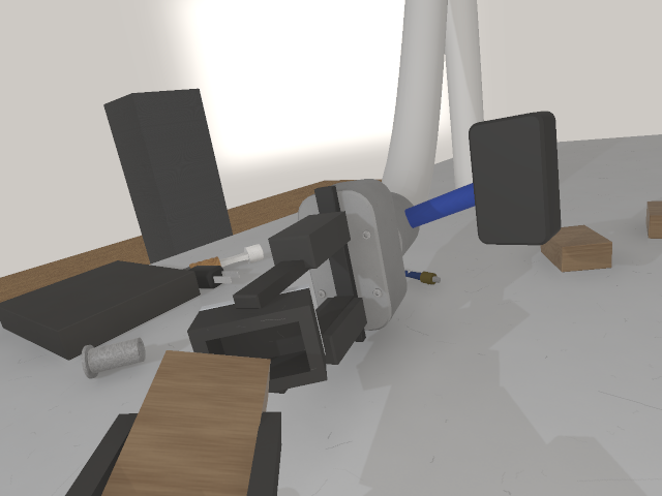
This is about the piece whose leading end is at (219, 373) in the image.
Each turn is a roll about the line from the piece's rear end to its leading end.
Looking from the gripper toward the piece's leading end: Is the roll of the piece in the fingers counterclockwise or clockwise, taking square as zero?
clockwise

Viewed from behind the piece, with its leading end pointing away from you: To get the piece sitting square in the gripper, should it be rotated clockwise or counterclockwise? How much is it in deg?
5.0° counterclockwise
